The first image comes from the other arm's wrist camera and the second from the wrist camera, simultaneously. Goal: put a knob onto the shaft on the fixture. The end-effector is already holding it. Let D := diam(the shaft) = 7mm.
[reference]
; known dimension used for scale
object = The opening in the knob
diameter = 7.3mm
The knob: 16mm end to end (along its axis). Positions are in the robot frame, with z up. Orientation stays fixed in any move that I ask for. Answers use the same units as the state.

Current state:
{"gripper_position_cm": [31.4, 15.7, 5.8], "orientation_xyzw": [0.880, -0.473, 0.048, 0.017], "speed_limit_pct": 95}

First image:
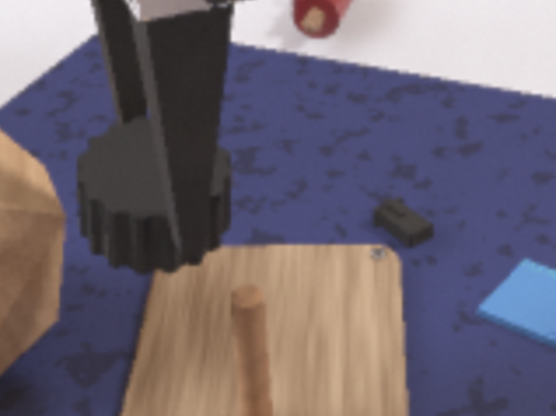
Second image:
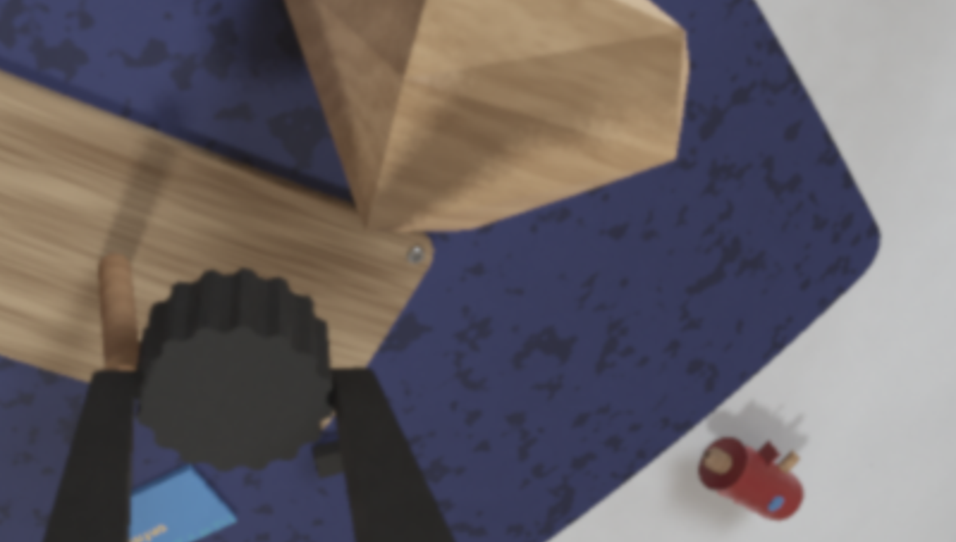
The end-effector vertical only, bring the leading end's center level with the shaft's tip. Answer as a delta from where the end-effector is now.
[0.0, 0.0, -1.0]
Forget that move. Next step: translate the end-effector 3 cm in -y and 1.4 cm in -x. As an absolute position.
[30.0, 12.7, 5.8]
